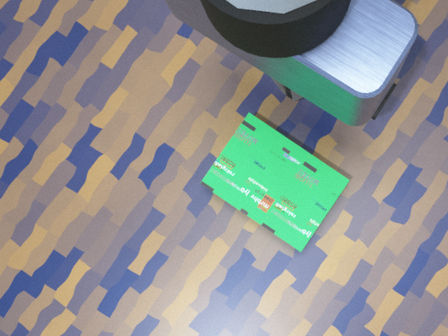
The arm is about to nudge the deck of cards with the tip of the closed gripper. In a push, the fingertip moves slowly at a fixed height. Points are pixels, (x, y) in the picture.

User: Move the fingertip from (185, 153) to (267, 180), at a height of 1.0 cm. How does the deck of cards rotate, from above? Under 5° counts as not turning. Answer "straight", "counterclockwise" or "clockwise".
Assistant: straight

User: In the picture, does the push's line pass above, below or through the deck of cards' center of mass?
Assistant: Through it

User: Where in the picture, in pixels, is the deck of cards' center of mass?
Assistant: (275, 183)

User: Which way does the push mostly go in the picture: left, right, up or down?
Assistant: right
